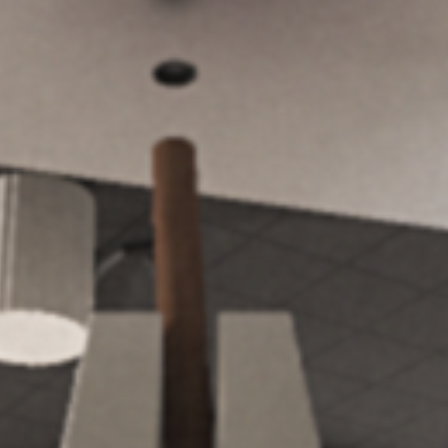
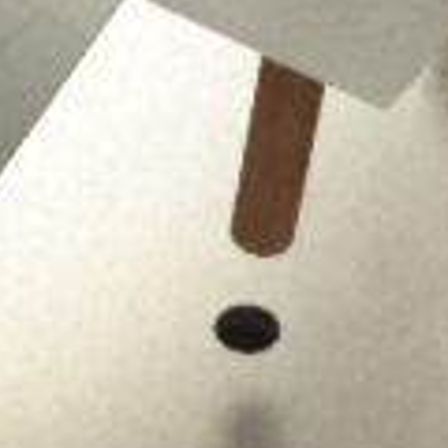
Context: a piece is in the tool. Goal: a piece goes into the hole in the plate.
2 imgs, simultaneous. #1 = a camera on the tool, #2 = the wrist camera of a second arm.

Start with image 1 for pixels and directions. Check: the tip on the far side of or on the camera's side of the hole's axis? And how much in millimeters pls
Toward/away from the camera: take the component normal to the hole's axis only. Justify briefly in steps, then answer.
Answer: Image 1: tip at [173, 150], hole at [175, 74]
Image 2: tip at [262, 232], hole at [247, 328]
Let g be the gap along the axis, d the offset away from image 1's camera, and s the offset to the right in image 1
s ≈ -0.1 mm
In image 1 it looks 7.5 mm out along the axis: 0.81 g + 0.59 d = 7.5
In image 2 it looks 0.5 mm across the axis (right is positive): -1.0 d - 0.07 s = 0.5
Solving: g = 9.6 mm, d = -0.5 mm
Final answer: camera's side, 0.5 mm
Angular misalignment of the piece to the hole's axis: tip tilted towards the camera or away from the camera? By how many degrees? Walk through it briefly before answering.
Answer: If it were straight, the piece would be seen about 57° from end-on
It's seen about 53° from end-on
Its rear end leans 57 - 53 = 4° towards the camera, so its tip points away from the camera
Final answer: away, 4°
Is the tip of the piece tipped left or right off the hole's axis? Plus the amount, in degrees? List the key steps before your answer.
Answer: Tip at [173, 150]
30 mm back along its center line: [187, 422]
If it were straight, that would be at [173, 432]
The difference has a component of 13.8 px right
At about 11.33 px/mm, that's 13.8 / 11.33 = 1.2 mm
Its rear end leans asin(1.2 / 30) = 2° that way, so its tip points left
Final answer: left, 2°
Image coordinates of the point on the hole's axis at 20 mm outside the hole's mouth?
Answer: [174, 243]
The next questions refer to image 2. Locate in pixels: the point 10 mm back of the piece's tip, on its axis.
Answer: [281, 130]
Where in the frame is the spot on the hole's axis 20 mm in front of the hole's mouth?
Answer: [263, 120]
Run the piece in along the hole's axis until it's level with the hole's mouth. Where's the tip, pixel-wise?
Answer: [254, 328]
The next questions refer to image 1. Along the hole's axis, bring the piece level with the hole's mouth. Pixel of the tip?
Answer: [173, 71]
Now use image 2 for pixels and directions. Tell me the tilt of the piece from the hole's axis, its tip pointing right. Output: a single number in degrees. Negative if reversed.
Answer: -4
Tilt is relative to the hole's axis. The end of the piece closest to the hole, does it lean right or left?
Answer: It leans left.
